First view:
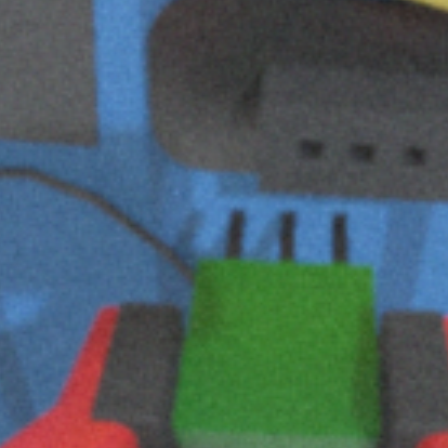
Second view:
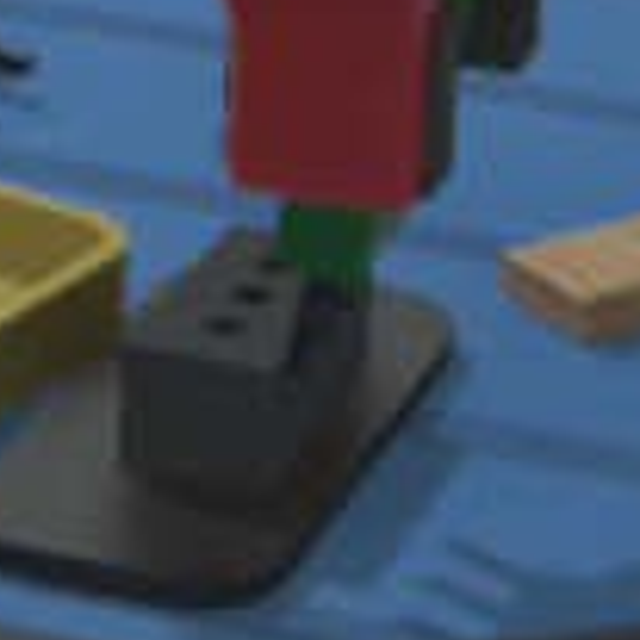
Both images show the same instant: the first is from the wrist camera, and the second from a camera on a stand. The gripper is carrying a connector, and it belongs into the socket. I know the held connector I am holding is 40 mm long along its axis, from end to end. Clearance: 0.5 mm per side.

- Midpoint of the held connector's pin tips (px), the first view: (288, 216)
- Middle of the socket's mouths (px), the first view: (363, 155)
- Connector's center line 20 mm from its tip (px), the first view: (283, 321)
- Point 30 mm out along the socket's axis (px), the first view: (378, 290)
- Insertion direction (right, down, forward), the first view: [0.04, -0.59, 0.81]
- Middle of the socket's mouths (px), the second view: (252, 293)
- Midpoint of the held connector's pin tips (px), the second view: (320, 336)
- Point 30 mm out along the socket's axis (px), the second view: (266, 17)
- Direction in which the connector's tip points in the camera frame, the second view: [-0.23, 0.92, 0.31]
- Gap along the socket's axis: 2.0 mm
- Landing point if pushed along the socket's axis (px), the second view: (319, 354)
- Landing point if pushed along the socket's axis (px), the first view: (289, 209)
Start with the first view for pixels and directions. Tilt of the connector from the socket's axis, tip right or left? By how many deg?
1.6° right
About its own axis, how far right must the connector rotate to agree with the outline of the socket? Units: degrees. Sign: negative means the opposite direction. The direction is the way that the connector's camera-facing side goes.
+2.2
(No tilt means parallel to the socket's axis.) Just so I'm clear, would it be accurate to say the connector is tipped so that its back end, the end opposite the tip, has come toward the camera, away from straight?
No
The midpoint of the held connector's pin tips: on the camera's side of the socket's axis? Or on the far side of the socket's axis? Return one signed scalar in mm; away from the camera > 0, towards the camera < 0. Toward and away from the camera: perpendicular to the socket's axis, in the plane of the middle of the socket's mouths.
+9.6
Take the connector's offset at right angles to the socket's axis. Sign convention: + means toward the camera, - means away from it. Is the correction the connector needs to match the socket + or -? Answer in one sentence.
The correction is +.
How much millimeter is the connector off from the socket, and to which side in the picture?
11.8 mm to the left
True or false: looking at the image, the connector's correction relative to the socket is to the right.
True
